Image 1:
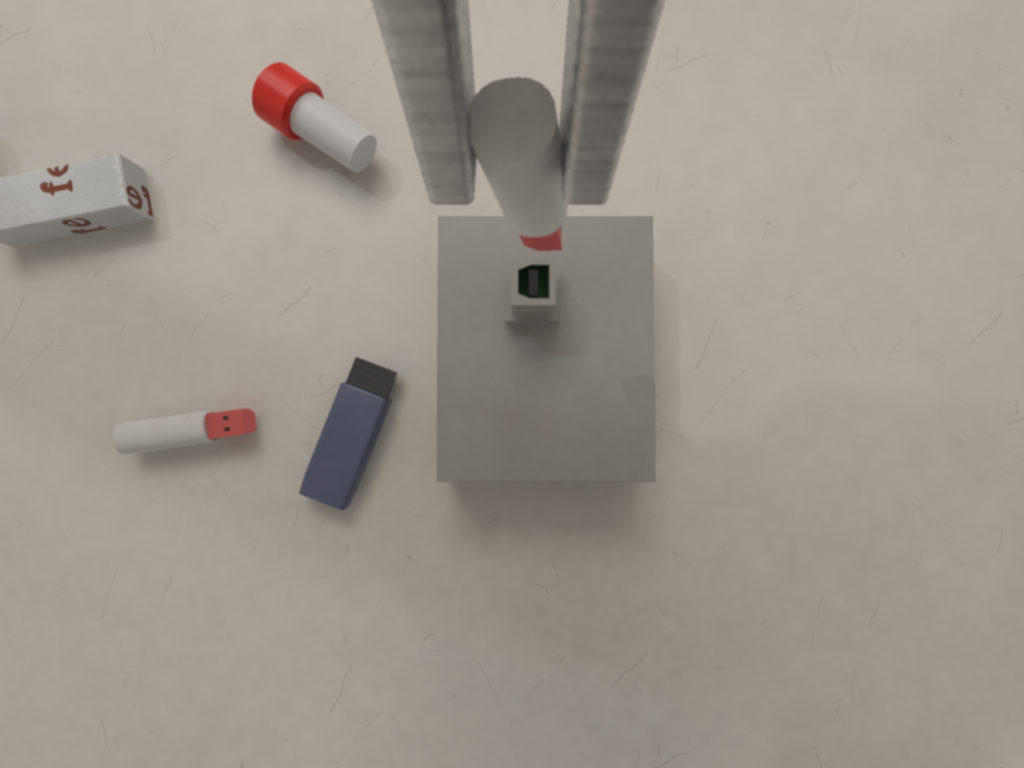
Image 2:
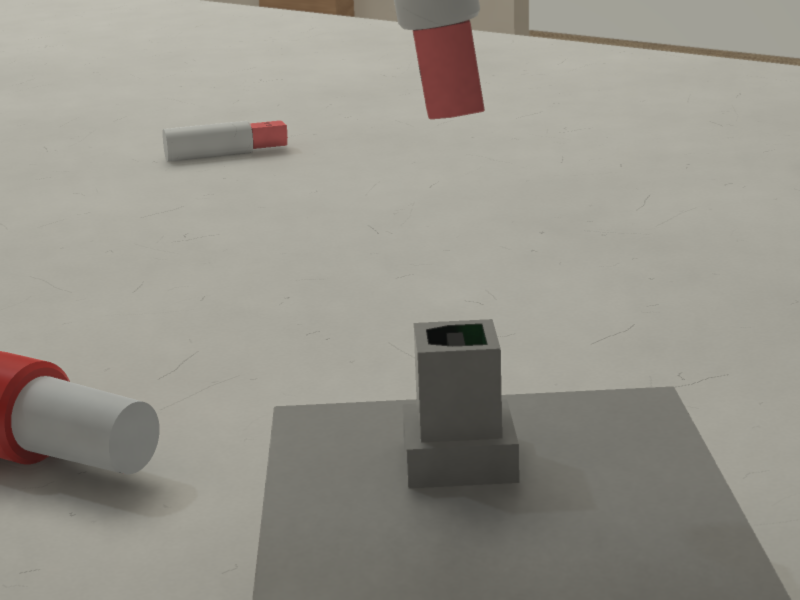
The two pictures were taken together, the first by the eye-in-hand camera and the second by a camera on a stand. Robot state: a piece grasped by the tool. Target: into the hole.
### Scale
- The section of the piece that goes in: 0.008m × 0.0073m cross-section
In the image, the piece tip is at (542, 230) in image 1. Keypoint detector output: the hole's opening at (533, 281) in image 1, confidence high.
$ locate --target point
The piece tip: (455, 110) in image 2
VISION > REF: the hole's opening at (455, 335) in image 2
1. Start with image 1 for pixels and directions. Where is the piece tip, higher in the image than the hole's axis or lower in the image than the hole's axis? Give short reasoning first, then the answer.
Bottom at (542, 230), hole at (533, 281)
Gap along the axis ≈ 30.4 mm
Pushed straight in, it lands at (537, 270)
Its miss has a component of 10.7 px toward the top of the picture
Scale that way ≈ 3.95 px/mm
Offset = 10.7 / 3.95 = 2.7 mm
=> higher
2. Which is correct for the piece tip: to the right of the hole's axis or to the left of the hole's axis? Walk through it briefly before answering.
Bottom at (542, 230), hole at (533, 281)
Gap along the axis ≈ 30.4 mm
Pushed straight in, it lands at (537, 270)
Its miss has a component of 3.6 px to the right
Scale that way ≈ 3.98 px/mm
Offset = 3.6 / 3.98 = 0.9 mm
=> right
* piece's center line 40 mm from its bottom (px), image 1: (511, 121)
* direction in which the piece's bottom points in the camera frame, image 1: [0.14, 0.03, 0.99]
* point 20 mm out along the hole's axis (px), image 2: (451, 192)
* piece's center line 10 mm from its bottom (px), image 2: (442, 35)
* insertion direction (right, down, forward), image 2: [0.04, 0.95, 0.32]
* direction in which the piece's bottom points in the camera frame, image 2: [0.18, 0.93, 0.33]
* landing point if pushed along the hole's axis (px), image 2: (461, 328)
